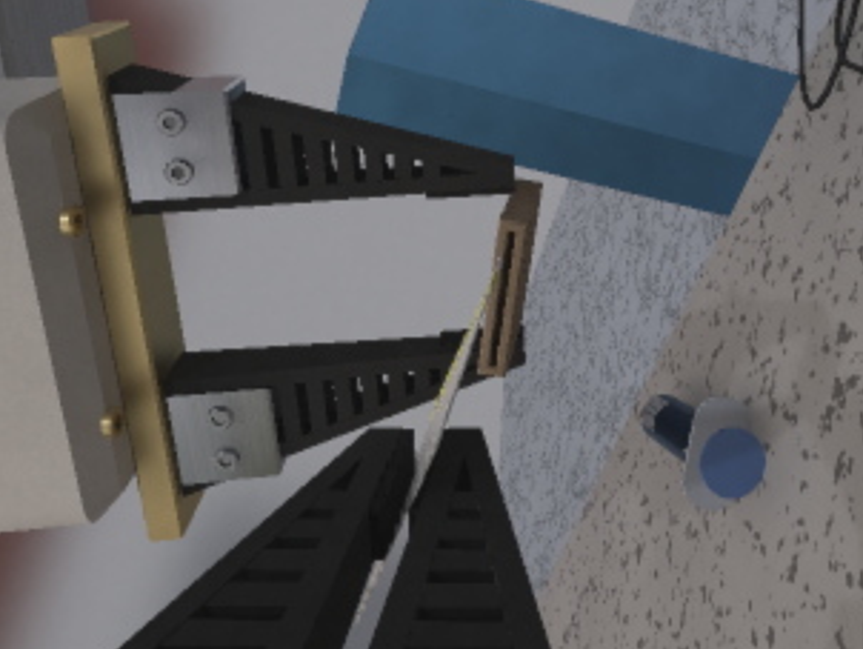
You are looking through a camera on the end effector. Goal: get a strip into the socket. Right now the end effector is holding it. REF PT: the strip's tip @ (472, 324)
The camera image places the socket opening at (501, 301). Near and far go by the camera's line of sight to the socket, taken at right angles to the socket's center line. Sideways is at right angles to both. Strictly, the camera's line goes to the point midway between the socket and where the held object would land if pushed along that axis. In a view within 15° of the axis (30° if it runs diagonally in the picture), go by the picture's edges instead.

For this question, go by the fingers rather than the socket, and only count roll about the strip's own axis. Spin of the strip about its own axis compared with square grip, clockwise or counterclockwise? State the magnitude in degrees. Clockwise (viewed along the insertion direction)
24° clockwise
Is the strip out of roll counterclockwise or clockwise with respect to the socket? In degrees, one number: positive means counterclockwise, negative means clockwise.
-15
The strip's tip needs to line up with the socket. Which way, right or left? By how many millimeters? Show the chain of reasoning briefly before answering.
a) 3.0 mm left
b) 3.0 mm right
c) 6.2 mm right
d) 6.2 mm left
Leading end at (472, 324), socket at (501, 301)
Gap along the axis ≈ 9.1 mm
Pushed straight in, it lands at (482, 299)
Its miss has a component of 19.2 px left
Scale that way ≈ 6.38 px/mm
Offset = 19.2 / 6.38 = 3.0 mm
=> b
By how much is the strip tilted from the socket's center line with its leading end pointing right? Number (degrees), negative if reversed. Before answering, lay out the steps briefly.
Leading end at (472, 324)
30 mm back along its center line: (431, 436)
If it were straight, that would be at (427, 434)
The difference has a component of 4.6 px right
At about 8.59 px/mm, that's 4.6 / 8.59 = 0.5 mm
Its rear end leans asin(0.5 / 30) = 1° that way, so its leading end points left
=> -1
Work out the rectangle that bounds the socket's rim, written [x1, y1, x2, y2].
[488, 231, 515, 368]
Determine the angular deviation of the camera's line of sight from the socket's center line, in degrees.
25
